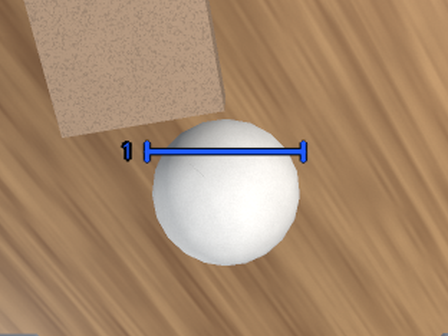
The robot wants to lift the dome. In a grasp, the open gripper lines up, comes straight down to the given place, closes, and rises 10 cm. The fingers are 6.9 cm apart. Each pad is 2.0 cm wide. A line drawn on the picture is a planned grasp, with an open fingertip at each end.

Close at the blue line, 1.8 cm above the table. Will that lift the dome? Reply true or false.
false
